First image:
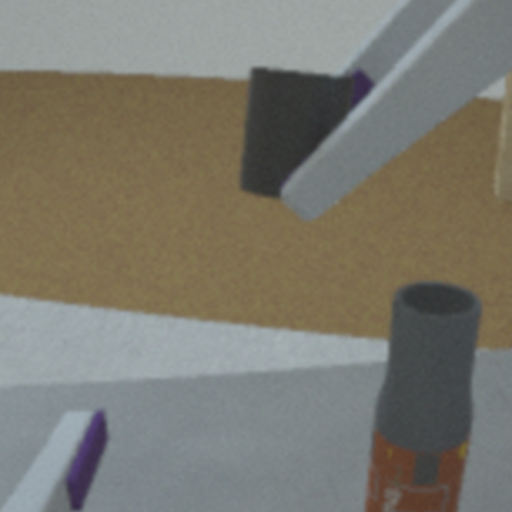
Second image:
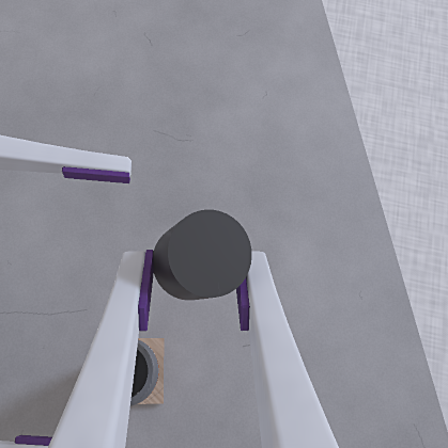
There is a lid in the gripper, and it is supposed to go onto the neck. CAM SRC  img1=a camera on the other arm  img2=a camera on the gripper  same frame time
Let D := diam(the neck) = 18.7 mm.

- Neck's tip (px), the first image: (437, 299)
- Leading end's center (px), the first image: (289, 192)
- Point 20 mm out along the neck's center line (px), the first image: (447, 207)
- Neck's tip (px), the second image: (122, 372)
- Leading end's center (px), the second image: (188, 261)
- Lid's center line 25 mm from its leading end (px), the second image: (209, 253)
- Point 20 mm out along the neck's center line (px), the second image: (118, 372)
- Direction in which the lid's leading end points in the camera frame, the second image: [-0.23, 0.30, 0.92]
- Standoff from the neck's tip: 16.1 mm
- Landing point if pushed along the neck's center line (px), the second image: (186, 270)
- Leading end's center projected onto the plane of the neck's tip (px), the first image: (287, 261)

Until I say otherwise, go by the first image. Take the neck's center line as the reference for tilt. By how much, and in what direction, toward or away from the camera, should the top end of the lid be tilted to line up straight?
10° toward the camera

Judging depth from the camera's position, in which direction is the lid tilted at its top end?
Away from the camera's position

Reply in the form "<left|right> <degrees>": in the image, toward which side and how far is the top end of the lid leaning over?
right 3

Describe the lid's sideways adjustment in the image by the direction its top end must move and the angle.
Left, 3°

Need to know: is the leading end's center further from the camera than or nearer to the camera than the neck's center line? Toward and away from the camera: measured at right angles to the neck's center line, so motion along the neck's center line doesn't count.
Further

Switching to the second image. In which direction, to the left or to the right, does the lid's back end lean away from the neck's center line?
Right
